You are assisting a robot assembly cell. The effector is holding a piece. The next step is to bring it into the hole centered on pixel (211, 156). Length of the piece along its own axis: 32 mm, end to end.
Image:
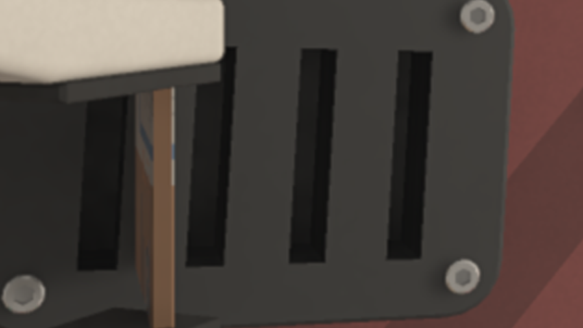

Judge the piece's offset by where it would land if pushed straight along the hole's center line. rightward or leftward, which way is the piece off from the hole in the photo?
leftward
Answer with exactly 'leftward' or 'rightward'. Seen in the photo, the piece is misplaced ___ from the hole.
leftward
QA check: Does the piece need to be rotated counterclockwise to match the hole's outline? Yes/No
No
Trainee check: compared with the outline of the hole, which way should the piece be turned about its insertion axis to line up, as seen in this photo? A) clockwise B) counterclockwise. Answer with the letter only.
A
